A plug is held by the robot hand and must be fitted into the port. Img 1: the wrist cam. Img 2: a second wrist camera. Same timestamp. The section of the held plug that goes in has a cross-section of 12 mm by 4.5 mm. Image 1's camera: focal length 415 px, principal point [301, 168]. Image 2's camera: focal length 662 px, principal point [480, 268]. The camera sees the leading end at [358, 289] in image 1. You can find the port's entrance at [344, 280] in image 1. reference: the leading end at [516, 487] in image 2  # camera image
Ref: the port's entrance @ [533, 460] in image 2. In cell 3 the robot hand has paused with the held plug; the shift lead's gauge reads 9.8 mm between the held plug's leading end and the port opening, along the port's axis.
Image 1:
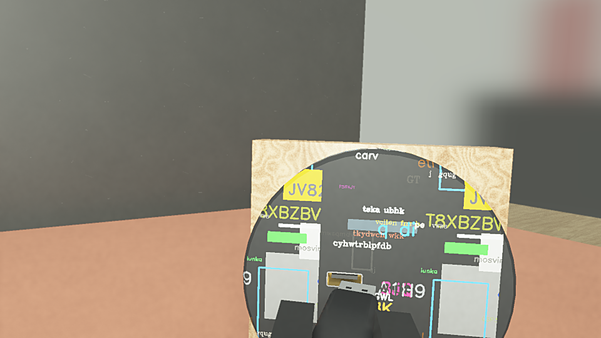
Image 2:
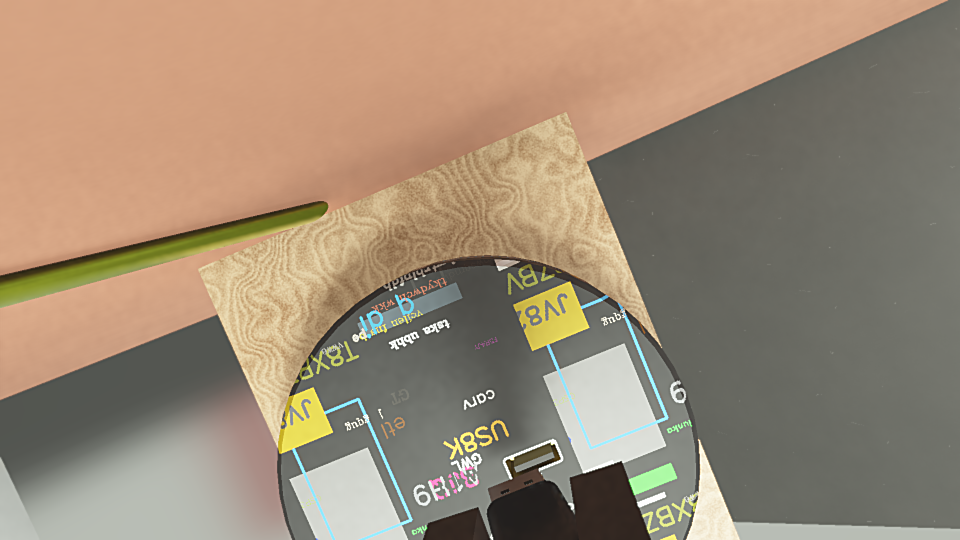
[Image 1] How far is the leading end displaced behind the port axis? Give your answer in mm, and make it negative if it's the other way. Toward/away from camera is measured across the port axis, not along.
-0.5

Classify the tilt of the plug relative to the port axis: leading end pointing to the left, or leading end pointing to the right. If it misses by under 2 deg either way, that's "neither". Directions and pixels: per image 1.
right

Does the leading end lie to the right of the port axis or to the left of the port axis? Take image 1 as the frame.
right

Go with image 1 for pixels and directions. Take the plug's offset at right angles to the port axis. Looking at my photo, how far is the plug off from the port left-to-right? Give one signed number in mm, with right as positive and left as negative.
+4.8 mm

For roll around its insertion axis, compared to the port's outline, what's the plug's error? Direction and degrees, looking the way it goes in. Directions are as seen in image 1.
Clockwise 3°
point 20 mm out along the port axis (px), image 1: [343, 302]
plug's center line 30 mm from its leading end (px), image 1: [345, 329]
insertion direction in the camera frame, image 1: [0.12, -0.09, 0.99]
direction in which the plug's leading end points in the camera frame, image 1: [0.25, -0.09, 0.97]
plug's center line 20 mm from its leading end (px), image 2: [532, 524]
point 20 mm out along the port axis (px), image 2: [538, 495]
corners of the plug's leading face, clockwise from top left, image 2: [487, 488], [538, 467], [545, 486], [494, 507]
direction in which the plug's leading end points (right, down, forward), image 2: [-0.10, -0.02, 1.00]
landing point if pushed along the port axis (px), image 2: [515, 470]
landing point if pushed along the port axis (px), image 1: [357, 279]
